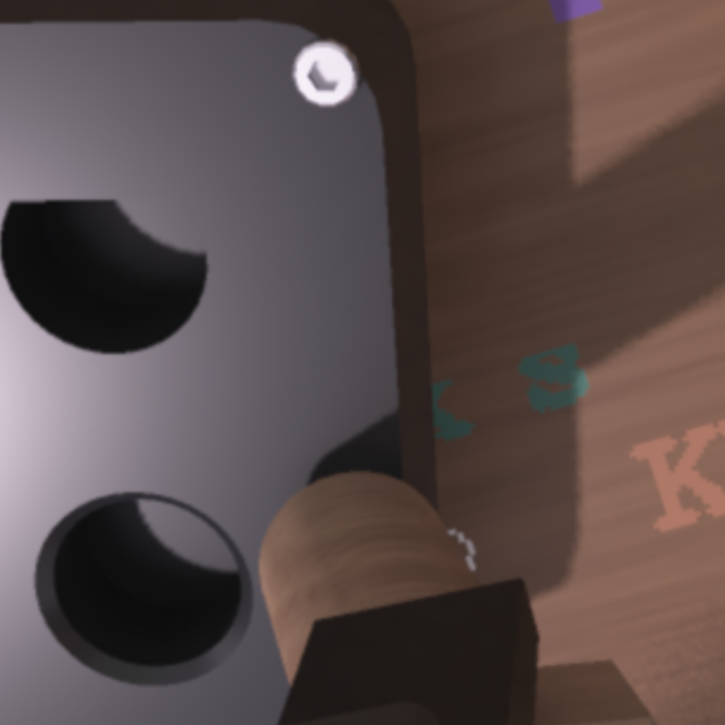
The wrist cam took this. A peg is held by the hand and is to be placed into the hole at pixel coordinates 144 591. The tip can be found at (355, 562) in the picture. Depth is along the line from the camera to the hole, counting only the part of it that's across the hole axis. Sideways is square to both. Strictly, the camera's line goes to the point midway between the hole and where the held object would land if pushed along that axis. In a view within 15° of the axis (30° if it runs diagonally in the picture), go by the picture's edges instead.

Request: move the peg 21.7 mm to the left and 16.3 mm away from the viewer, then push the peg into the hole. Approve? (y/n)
No. Swing the peg's rear end 12° to the left and 12° away from the viewer, pivoting on its tip. Then make that move, and push it straight in.

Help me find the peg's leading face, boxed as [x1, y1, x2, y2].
[259, 472, 448, 651]

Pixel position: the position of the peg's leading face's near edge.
(385, 475)

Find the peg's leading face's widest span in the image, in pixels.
192

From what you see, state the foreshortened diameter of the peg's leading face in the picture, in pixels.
176

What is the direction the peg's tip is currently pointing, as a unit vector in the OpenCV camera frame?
[-0.27, -0.28, 0.92]

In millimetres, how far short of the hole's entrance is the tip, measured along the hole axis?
5.8 mm

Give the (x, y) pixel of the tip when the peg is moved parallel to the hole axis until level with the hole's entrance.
(361, 541)
